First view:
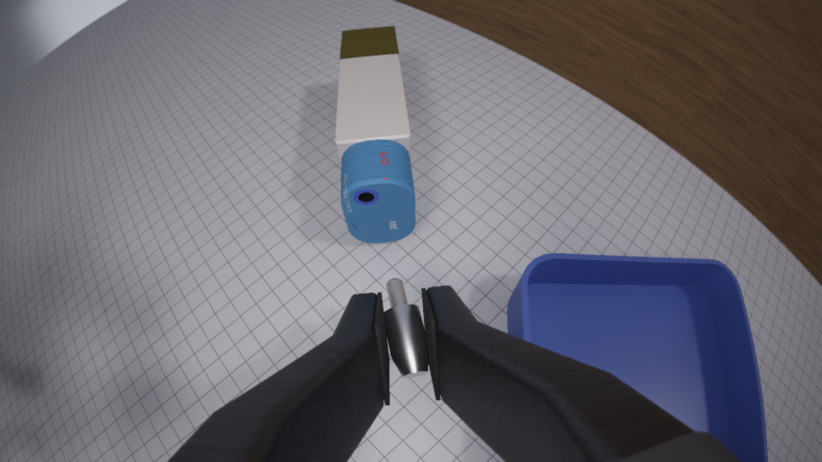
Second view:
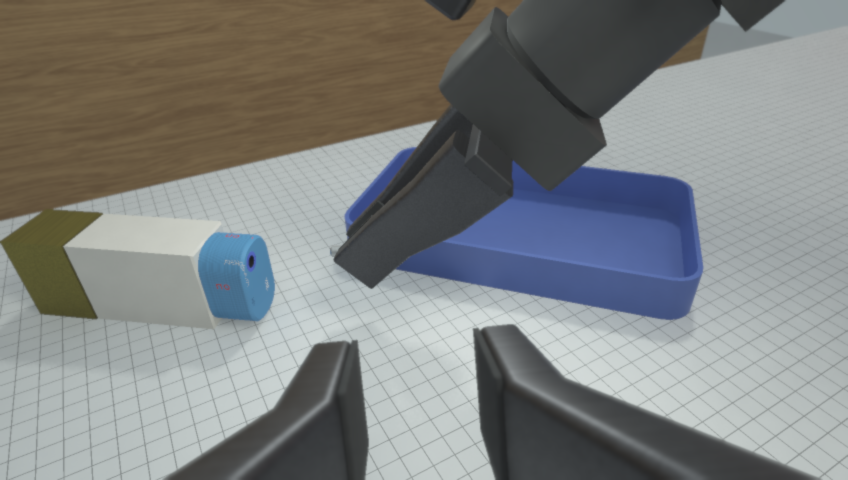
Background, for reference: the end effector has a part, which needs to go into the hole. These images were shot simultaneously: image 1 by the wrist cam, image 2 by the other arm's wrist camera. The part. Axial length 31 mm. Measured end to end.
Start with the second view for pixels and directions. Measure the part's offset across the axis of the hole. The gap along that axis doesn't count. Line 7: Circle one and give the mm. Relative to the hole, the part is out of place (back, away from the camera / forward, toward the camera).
Back, away from the camera, 4 mm

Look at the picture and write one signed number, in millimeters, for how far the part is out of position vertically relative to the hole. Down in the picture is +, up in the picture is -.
-8 mm

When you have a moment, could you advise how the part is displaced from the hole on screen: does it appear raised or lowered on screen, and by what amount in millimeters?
Raised, 8 mm
